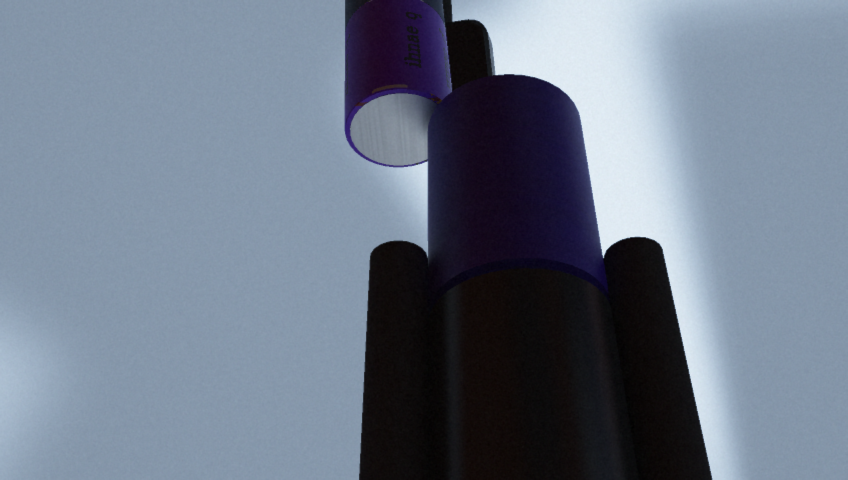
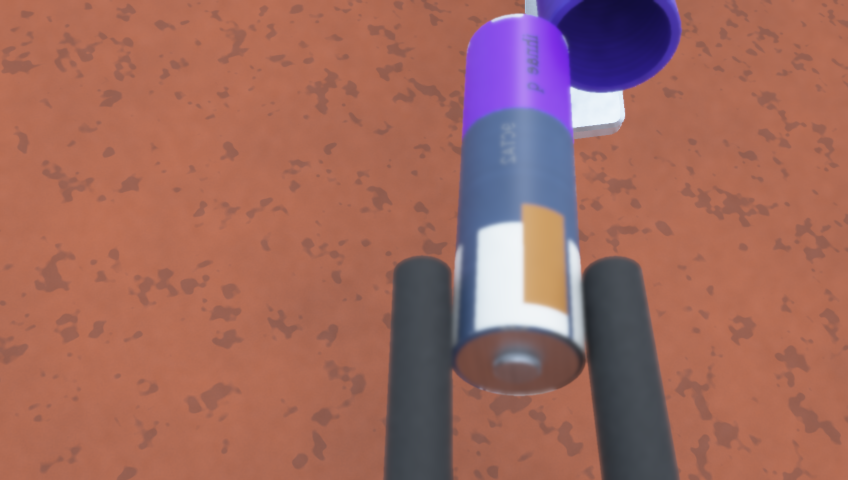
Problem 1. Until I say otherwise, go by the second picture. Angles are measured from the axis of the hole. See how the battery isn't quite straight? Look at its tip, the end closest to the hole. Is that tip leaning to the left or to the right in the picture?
Right
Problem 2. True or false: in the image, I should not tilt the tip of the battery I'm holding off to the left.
False
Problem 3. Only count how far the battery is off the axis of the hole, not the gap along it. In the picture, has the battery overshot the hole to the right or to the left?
It has overshot to the left.
